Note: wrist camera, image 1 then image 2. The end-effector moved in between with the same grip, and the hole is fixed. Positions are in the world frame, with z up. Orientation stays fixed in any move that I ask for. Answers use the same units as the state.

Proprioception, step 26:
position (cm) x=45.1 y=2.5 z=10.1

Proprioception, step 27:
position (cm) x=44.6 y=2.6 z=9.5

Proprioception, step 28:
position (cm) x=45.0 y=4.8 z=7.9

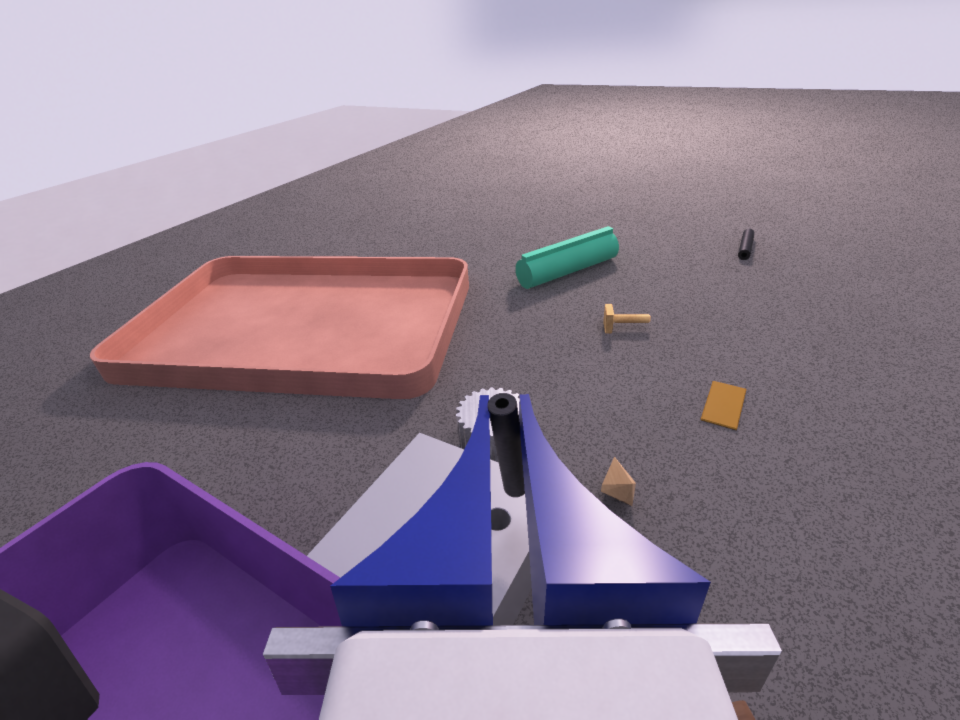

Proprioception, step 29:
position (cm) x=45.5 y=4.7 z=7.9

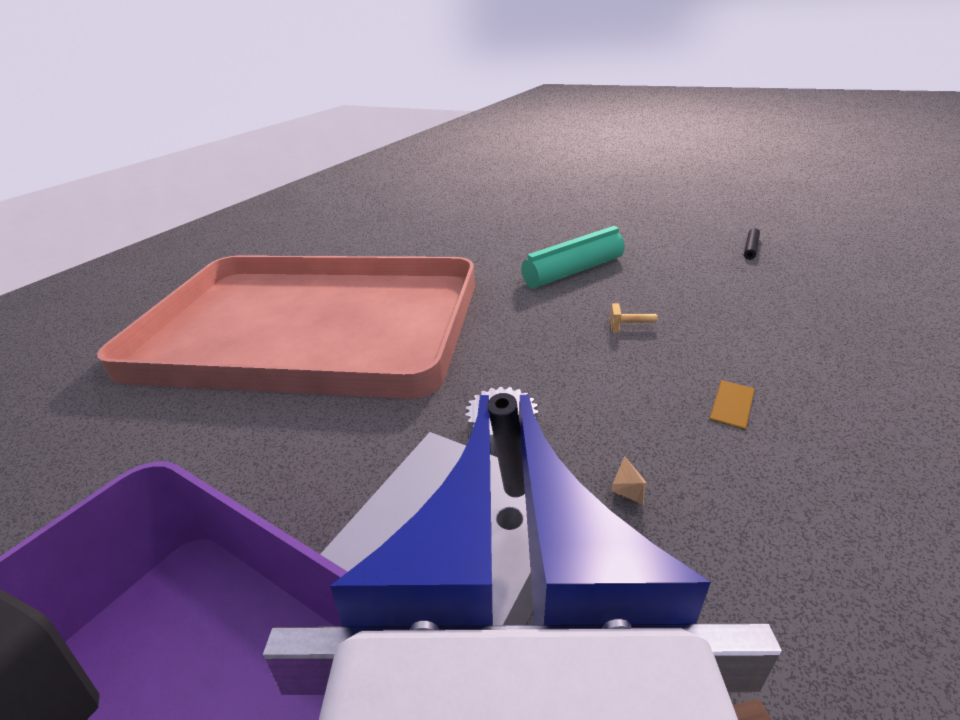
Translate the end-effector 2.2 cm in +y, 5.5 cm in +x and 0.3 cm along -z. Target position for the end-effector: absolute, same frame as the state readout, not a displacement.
x=51.0 y=6.9 z=7.6
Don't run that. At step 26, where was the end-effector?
x=45.1 y=2.5 z=10.1
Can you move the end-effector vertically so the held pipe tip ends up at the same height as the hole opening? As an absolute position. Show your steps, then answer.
Now at x=45.5 y=4.7 z=7.9
Move by x=0.0 y=0.0 z=-1.5
x: 45.5 + 0.0 = 45.5
y: 4.7 + 0.0 = 4.7
z: 7.9 - 1.5 = 6.4
So: x=45.5 y=4.7 z=6.4
